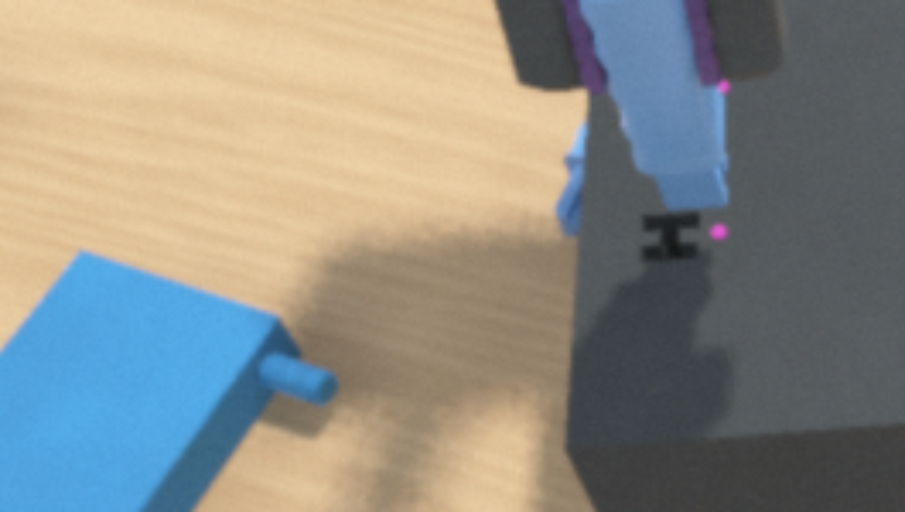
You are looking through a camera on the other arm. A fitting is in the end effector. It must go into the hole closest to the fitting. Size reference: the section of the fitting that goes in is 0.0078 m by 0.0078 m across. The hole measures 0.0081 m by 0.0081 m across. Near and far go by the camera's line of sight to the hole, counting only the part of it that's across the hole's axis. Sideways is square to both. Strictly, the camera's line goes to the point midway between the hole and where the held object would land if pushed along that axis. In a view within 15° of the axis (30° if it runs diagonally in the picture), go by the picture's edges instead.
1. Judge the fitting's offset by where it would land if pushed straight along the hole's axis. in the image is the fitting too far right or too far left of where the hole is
too far right

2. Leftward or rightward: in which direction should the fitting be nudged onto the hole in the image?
Leftward

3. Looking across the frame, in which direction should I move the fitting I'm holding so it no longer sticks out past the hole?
To the left.

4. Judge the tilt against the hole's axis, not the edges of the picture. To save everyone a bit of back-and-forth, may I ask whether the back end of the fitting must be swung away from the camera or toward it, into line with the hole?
Away

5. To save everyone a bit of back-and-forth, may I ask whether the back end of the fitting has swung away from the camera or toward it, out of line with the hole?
Toward
